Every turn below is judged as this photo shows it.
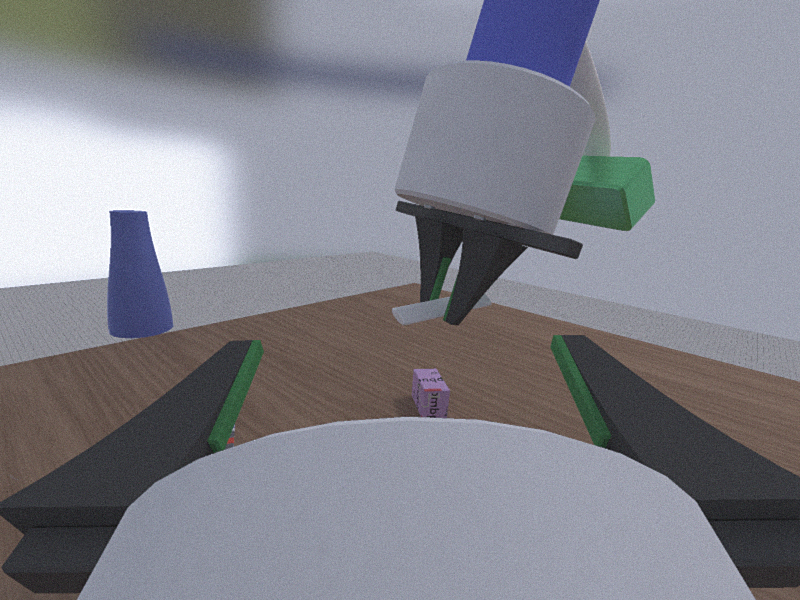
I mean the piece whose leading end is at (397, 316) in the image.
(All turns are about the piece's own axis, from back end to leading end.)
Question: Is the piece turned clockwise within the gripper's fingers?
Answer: yes
